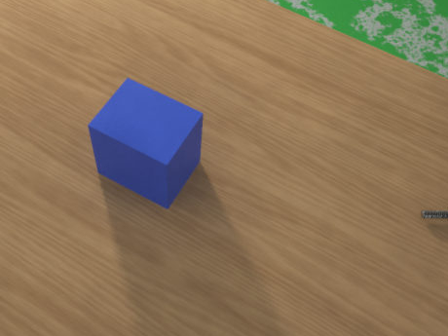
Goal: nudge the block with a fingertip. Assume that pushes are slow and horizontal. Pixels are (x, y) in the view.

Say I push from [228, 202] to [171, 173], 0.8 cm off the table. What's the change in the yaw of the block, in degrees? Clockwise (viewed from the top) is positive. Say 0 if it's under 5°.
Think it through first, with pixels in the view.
In the view, it goes mostly left.
The center of mass is at [147, 144]. Projected to the push's height, it's at [149, 161].
The push's line passes through the center of mass.
Pushing left, through the center of mass, slides it with almost no turn.
Answer: 0
